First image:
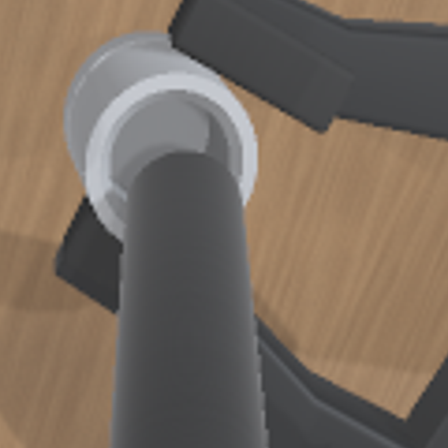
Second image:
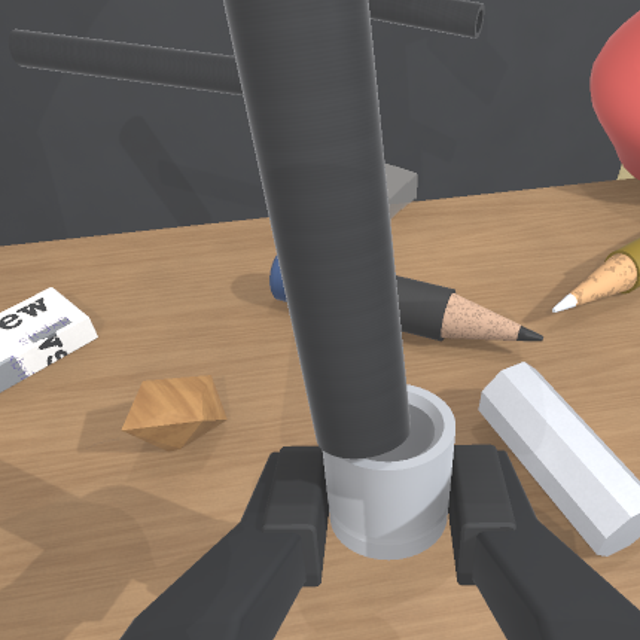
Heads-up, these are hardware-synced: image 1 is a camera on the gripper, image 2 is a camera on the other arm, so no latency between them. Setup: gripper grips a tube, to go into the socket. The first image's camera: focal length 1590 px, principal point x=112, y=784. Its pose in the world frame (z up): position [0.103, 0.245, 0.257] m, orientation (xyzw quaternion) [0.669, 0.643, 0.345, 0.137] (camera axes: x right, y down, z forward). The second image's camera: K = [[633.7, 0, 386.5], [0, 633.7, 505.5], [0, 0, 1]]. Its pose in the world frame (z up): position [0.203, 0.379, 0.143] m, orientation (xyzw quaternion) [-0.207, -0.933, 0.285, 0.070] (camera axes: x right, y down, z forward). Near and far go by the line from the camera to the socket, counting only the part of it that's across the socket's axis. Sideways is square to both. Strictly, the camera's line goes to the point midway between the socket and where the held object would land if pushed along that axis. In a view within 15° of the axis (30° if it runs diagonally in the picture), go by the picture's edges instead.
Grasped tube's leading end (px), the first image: x=184, y=211
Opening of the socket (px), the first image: x=171, y=166
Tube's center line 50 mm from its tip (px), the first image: x=186, y=377
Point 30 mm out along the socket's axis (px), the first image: x=219, y=246
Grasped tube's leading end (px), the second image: x=363, y=431
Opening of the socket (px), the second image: x=387, y=423
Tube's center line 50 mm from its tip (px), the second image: x=303, y=46
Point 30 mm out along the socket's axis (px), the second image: x=386, y=244
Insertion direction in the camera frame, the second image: [0.01, 0.68, 0.73]
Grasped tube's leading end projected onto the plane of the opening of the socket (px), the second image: x=363, y=438
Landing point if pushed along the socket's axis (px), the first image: x=182, y=207
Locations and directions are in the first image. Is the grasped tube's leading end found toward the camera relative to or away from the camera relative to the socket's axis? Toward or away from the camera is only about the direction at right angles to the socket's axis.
Away
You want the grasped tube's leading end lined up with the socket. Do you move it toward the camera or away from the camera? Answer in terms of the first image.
Toward
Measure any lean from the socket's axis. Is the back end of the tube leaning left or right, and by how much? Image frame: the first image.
Left, 9.3°
